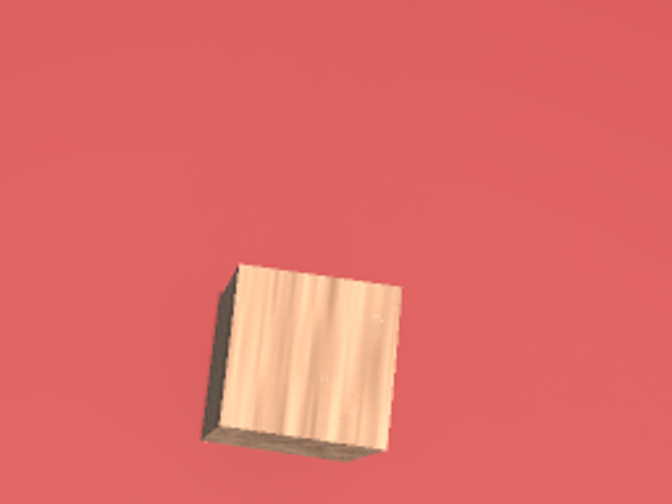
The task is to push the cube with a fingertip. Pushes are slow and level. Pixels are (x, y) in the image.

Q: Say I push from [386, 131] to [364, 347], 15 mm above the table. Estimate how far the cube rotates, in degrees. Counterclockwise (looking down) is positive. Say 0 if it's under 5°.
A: -27
